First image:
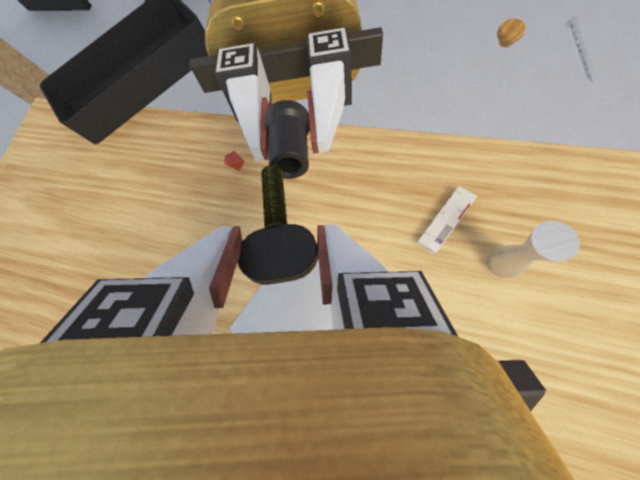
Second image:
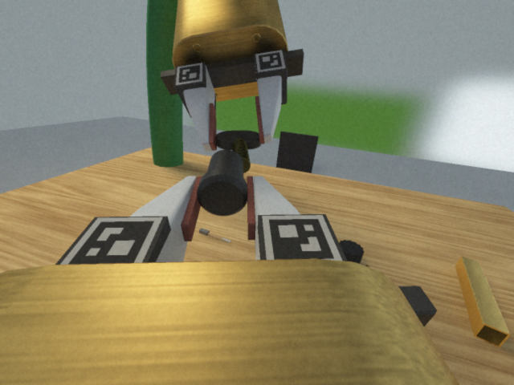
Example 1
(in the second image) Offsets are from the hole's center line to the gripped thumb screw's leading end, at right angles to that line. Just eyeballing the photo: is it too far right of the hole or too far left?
It's too far right.
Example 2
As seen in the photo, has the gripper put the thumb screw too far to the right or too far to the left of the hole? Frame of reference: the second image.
It has put it too far to the right.
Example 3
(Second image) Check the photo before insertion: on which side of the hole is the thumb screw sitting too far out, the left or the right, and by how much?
The right, 6.5 mm
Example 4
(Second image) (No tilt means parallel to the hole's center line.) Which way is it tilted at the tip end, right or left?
right
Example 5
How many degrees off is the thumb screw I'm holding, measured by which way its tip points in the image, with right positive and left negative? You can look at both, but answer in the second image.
3°
